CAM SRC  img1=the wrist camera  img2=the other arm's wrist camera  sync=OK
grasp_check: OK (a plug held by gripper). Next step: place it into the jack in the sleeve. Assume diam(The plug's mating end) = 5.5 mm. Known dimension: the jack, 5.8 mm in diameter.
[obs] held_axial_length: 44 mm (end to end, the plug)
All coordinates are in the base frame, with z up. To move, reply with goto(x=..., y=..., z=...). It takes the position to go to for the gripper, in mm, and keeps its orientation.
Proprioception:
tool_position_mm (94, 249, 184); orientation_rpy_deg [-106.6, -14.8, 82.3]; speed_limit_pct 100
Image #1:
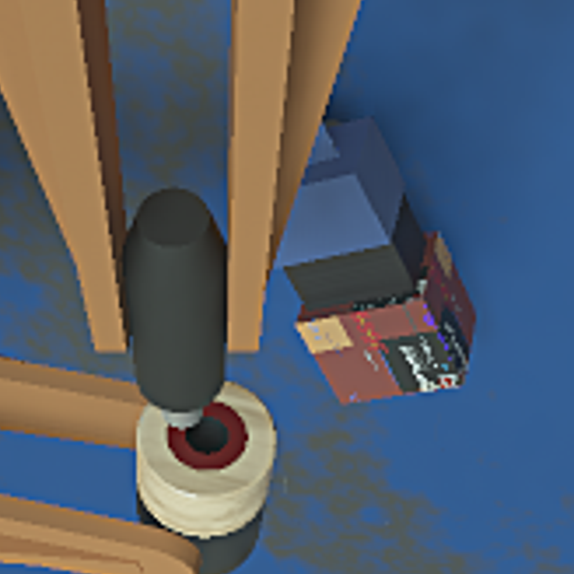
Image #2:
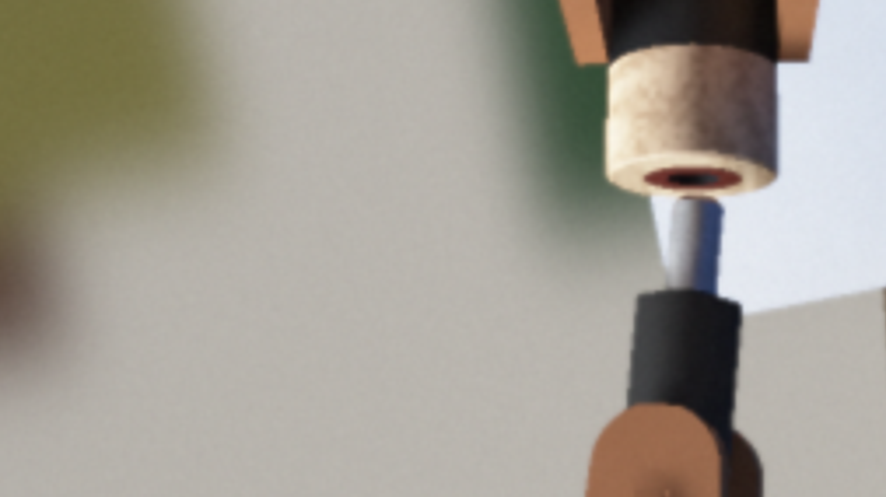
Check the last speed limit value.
100%

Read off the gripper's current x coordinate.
94 mm

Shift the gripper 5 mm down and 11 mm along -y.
goto(x=94, y=238, z=179)
